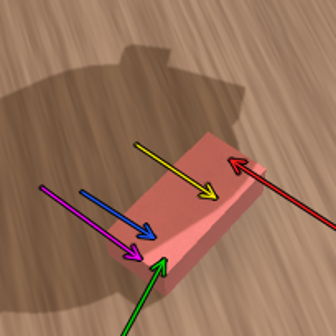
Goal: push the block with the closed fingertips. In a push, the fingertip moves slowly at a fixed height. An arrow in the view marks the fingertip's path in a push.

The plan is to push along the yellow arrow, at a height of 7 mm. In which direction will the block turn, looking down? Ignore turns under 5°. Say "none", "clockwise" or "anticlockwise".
clockwise
